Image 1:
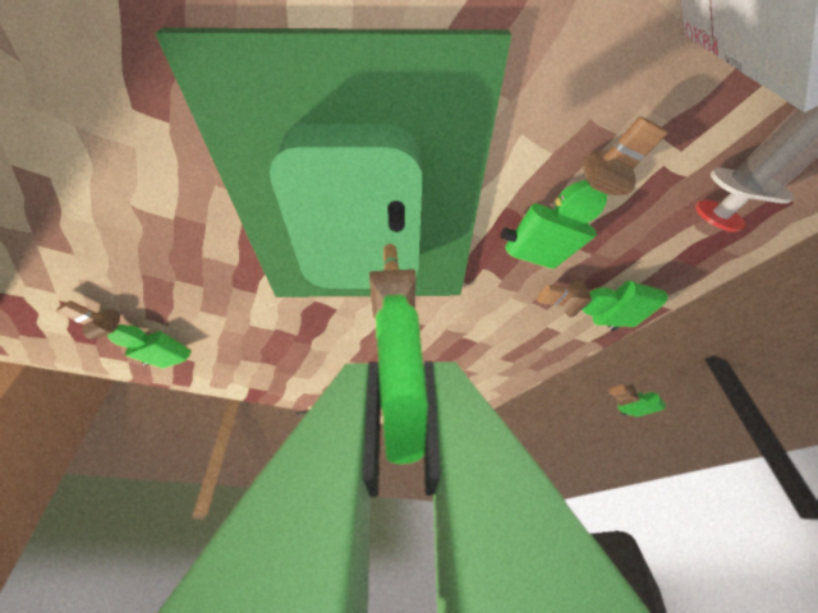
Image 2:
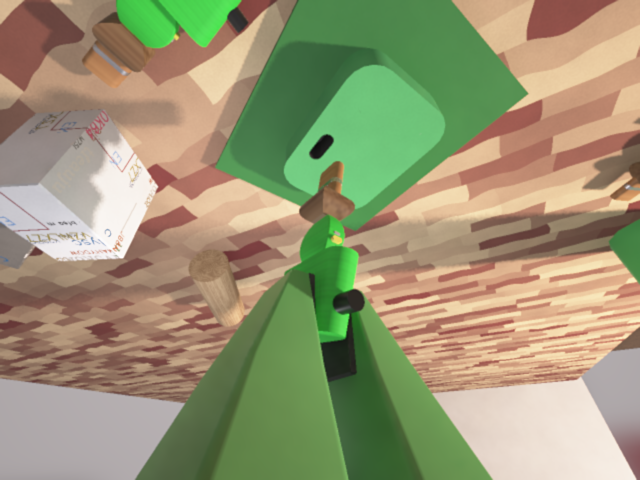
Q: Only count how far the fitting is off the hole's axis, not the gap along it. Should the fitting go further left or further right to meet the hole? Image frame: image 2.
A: left
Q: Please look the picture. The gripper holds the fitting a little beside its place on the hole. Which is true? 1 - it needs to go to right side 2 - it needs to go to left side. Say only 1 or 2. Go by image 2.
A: 2
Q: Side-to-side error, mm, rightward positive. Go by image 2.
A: 4.2 mm
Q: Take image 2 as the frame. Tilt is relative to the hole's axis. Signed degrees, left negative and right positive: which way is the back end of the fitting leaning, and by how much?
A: -9.1°
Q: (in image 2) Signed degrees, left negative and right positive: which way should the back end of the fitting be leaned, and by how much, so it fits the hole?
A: +9.1°
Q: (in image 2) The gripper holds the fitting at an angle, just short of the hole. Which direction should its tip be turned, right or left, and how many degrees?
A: Left, 9.1 degrees
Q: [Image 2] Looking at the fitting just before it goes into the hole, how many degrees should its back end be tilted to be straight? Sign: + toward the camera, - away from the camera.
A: +5.5°
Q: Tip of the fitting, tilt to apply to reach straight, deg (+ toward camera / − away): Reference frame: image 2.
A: -5.5°
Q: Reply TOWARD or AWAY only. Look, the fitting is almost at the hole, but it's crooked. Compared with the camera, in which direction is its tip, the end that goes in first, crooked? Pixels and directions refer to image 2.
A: TOWARD
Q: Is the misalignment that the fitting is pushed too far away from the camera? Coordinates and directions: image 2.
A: No
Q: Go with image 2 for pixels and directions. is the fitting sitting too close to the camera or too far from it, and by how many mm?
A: too close to the camera, 1.6 mm
